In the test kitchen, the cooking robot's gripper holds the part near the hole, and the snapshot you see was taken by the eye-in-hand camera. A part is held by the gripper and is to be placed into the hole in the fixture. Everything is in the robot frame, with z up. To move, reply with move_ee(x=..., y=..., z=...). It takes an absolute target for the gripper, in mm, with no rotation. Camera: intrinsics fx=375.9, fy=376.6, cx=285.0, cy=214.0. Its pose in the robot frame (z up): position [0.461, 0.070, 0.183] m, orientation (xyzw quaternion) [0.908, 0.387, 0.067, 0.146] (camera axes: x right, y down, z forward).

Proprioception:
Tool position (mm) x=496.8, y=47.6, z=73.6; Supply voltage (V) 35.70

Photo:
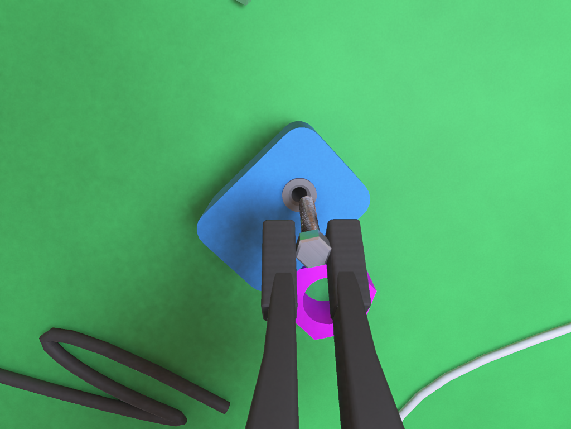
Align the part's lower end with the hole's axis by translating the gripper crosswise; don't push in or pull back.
move_ee(x=494.2, y=46.6, z=73.6)
